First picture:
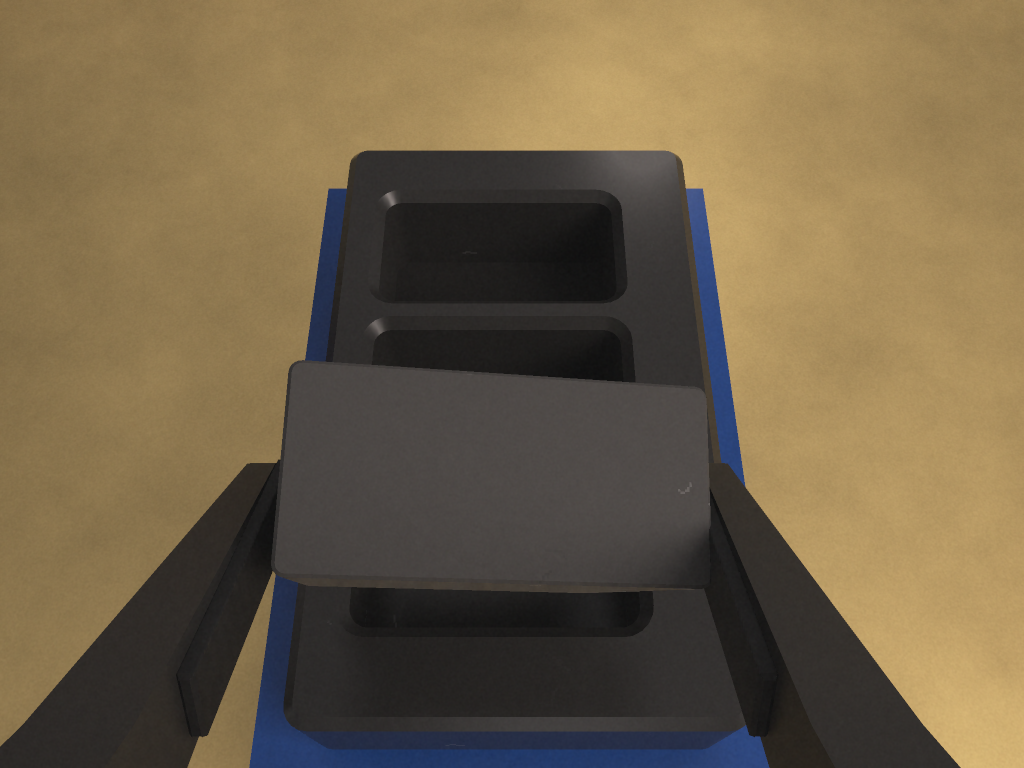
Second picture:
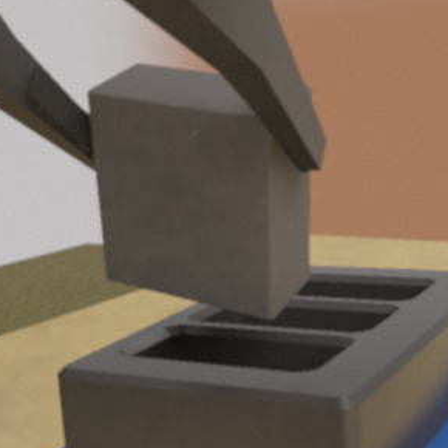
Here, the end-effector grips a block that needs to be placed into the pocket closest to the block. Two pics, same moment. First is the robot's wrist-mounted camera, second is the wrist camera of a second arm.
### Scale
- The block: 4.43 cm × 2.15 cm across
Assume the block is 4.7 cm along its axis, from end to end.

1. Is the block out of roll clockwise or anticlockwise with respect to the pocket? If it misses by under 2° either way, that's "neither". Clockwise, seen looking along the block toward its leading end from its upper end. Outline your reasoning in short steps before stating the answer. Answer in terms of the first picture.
Across its leading end, its midline runs from x=450, y=589 to x=456, y=449
Matched to the pocket, that would run from x=450, y=589 to x=456, y=449
So it's rolled about 0°
So: neither

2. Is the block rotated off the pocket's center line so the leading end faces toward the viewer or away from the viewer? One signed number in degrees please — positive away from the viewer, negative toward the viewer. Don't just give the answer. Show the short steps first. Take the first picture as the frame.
Leading end at x=453, y=518
30 mm back along its center line: x=480, y=494
If it were straight, that would be at x=439, y=432
The difference has a component of 62.0 px toward the viewer
At about 7.51 px/mm, that's 62.0 / 7.51 = 8.3 mm
Its upper end leans asin(8.3 / 30) = 16° that way, so its leading end points away from the viewer
So: 16

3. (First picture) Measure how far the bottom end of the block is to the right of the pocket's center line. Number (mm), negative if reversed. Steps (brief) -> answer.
Leading end at x=453, y=518, pocket at x=495, y=548
Gap along the axis ≈ 16.2 mm
Pushed straight in, it lands at x=459, y=551
Its miss has a component of 35.8 px to the left
Scale that way ≈ 5.88 px/mm
Offset = 35.8 / 5.88 = 6.1 mm
So: -6.1
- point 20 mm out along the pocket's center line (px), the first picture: x=492, y=505
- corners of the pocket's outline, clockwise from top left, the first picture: x=359, y=478, x=632, y=478, x=643, y=624, x=345, y=624
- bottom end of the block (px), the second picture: x=207, y=278
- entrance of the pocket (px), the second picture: x=234, y=345
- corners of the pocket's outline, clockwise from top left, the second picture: x=120, y=352, x=175, y=325, x=350, y=339, x=307, y=370
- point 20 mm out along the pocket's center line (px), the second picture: x=229, y=263
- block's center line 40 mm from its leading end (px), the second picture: x=199, y=119
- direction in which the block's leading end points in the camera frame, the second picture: [0.04, 0.87, 0.50]
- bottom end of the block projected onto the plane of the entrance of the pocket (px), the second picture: x=211, y=344
